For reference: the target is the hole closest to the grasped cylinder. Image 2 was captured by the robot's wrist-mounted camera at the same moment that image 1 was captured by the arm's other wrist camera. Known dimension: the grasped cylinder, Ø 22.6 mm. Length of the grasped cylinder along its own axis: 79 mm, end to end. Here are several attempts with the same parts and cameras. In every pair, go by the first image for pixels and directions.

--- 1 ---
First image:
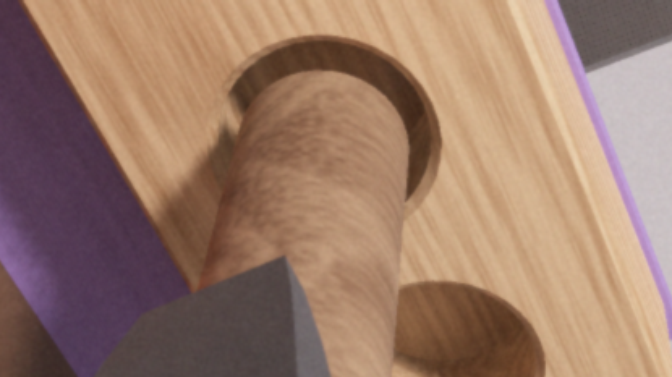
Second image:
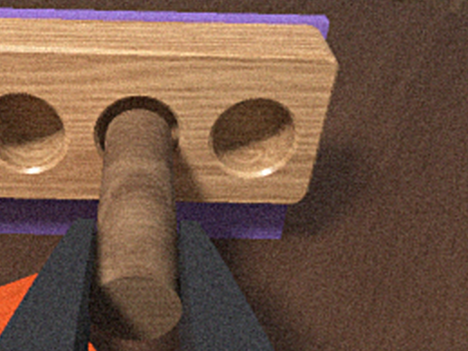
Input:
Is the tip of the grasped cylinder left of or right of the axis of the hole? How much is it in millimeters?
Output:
0.0 mm
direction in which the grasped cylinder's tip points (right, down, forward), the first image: [0.10, -0.62, 0.78]

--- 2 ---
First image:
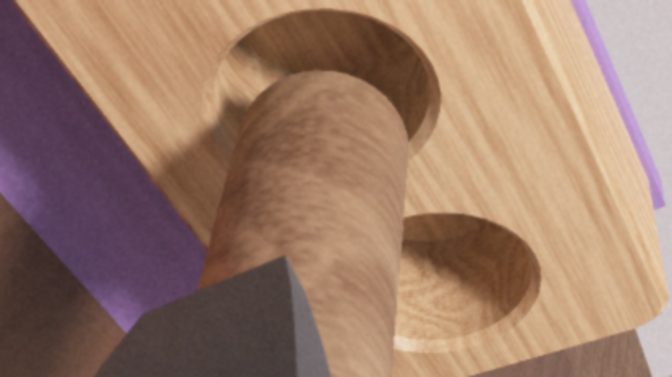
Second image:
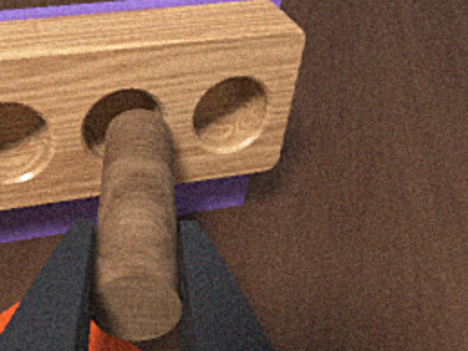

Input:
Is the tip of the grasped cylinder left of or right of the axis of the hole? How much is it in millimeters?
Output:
0.1 mm right
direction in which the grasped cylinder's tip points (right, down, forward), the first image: [0.10, -0.62, 0.78]

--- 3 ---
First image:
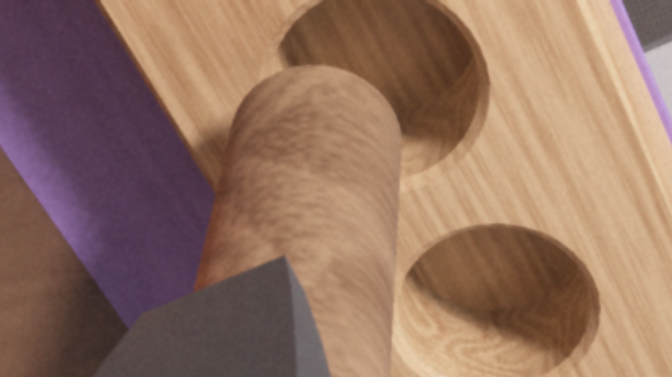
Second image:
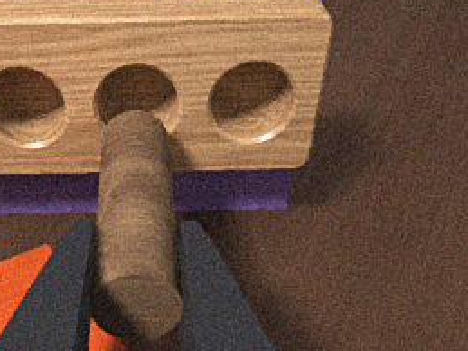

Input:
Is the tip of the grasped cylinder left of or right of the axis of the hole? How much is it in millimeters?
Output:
6.6 mm left
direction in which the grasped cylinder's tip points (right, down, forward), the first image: [0.08, -0.63, 0.77]
